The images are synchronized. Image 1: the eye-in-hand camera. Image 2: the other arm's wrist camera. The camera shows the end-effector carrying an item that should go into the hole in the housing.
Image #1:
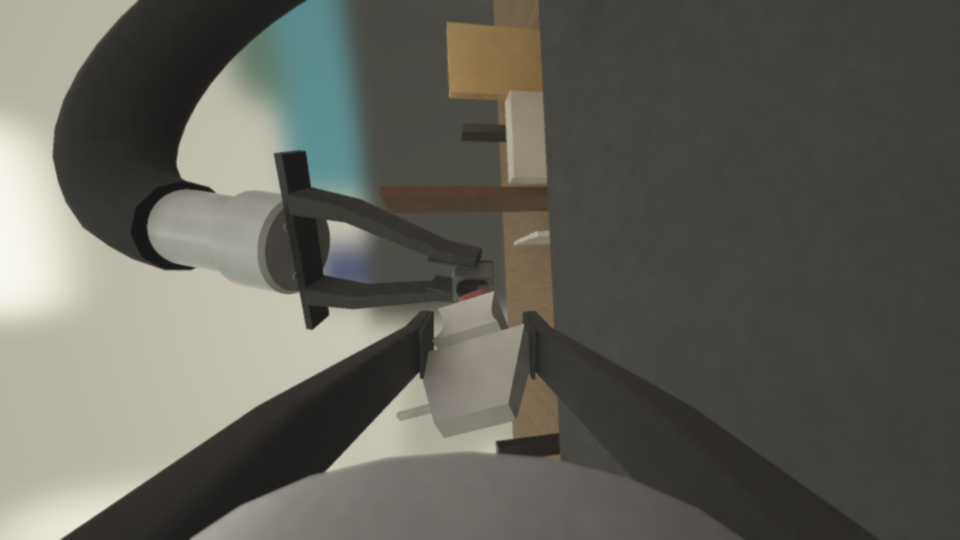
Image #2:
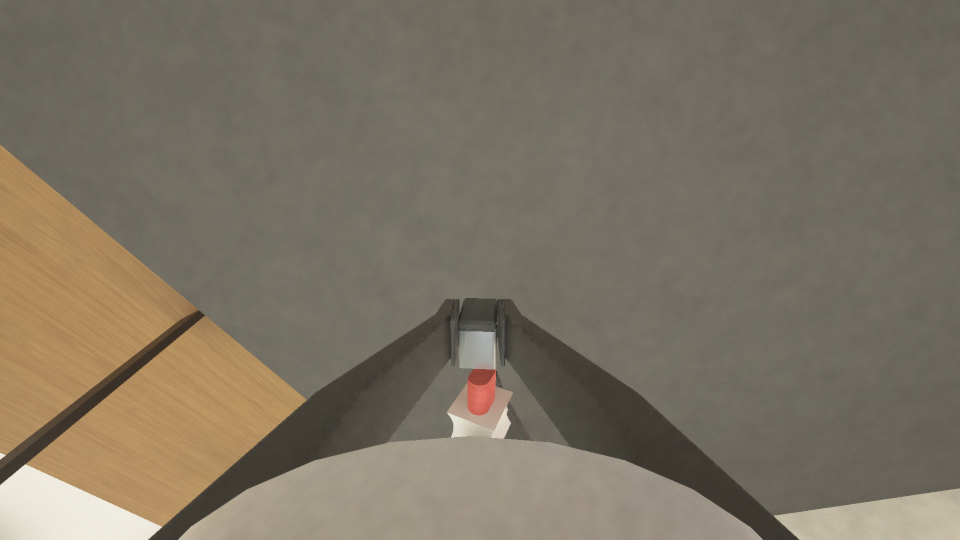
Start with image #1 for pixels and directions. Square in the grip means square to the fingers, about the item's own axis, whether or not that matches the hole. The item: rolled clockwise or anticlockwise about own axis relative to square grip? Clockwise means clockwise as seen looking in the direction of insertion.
anticlockwise
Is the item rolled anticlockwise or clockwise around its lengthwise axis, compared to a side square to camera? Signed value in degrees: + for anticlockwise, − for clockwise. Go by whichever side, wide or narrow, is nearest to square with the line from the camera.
20
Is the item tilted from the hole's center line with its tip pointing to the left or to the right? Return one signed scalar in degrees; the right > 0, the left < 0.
-1
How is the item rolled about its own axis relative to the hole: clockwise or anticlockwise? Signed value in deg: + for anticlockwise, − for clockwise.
20
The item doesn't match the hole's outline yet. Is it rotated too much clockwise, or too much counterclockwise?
It's rotated too much counterclockwise.
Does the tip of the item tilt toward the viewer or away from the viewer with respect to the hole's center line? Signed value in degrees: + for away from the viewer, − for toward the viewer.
-2
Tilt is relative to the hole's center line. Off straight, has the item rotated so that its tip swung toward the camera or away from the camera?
Toward the camera
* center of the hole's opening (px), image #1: [473, 289]
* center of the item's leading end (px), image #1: [475, 300]
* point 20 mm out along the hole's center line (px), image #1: [472, 308]
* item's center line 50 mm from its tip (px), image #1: [475, 370]
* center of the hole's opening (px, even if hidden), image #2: [479, 353]
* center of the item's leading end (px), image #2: [482, 373]
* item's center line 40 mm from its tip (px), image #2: [480, 432]
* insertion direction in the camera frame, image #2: [-0.02, -0.93, -0.37]
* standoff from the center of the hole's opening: 13.4 mm
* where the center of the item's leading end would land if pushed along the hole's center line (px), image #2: [481, 351]
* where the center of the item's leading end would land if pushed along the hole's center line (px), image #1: [475, 288]
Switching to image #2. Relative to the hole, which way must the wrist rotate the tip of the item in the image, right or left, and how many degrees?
Left, 2 degrees
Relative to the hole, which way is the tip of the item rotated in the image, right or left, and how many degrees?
Right, 2 degrees
